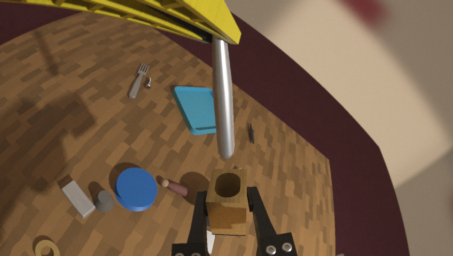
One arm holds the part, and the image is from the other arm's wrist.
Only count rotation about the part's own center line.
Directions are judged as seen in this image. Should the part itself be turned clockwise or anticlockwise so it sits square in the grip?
Clockwise
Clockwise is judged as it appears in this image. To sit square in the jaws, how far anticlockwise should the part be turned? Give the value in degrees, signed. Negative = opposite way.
-30
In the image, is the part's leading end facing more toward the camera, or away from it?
Away
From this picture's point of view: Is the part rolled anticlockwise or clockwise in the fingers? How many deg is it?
Anticlockwise, 30°
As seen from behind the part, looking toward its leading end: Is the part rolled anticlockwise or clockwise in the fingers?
Anticlockwise
